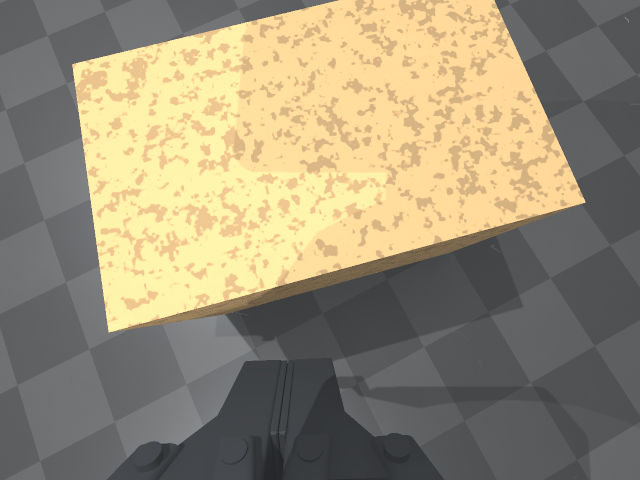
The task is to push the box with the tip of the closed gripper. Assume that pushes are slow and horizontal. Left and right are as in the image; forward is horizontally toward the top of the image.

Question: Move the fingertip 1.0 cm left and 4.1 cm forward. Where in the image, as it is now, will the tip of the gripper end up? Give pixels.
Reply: (258, 236)

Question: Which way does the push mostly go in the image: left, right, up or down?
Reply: up

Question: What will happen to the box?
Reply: It slides, and turns clockwise by about 20° (seen from above).

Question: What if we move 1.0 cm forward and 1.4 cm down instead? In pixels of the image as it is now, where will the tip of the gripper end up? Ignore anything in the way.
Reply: (295, 338)

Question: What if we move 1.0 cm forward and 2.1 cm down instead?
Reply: (297, 336)

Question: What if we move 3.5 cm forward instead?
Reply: (293, 254)
